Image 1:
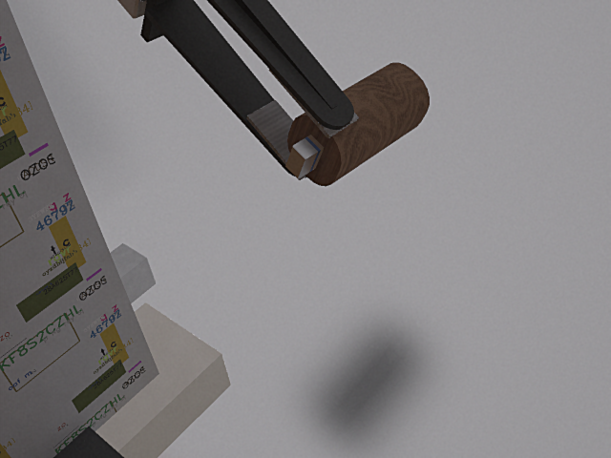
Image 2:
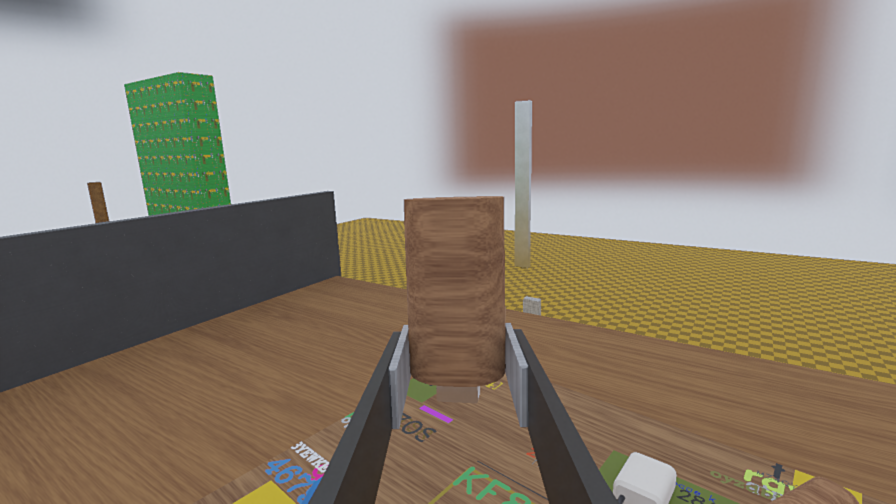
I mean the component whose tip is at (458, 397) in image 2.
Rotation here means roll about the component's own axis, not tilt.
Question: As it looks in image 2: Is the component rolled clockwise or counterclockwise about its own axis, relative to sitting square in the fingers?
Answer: clockwise
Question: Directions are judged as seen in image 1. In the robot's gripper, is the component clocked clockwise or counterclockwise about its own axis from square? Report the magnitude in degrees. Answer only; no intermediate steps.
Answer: 8 deg counterclockwise
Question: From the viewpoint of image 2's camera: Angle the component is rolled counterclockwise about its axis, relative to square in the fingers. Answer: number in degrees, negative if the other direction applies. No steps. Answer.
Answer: -8
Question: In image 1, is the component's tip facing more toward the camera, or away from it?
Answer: toward
